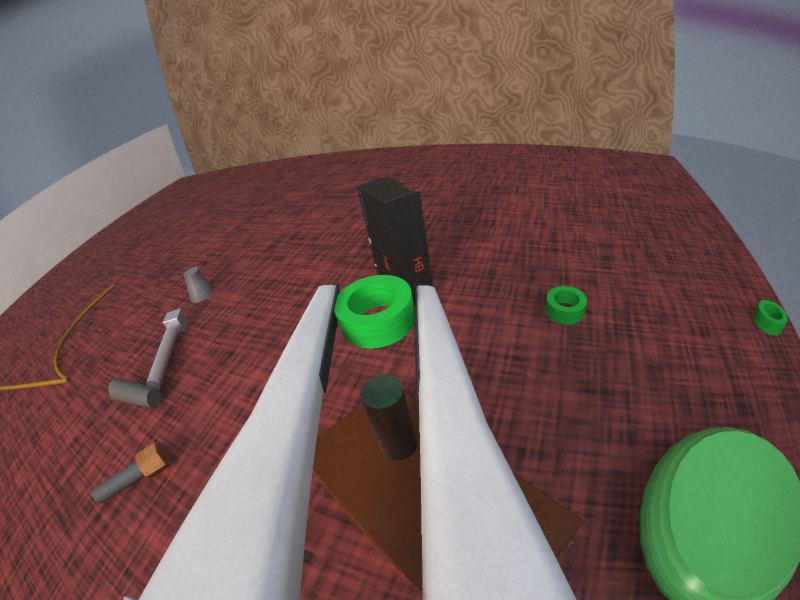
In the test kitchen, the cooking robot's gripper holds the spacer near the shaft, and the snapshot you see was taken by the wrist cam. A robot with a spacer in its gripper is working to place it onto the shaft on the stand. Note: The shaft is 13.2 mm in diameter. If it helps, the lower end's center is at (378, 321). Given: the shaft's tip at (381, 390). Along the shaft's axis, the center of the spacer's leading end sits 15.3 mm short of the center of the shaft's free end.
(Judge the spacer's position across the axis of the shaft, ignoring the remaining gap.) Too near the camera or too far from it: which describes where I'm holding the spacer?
Too far from it.
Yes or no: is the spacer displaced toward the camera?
No
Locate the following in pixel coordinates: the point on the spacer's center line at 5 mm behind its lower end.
(374, 308)
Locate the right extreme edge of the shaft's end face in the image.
(402, 384)
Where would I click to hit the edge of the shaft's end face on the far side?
(377, 375)
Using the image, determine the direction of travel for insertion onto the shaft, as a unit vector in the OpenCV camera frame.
[0.16, 0.79, 0.60]
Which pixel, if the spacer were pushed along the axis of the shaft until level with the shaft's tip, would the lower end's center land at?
(387, 356)
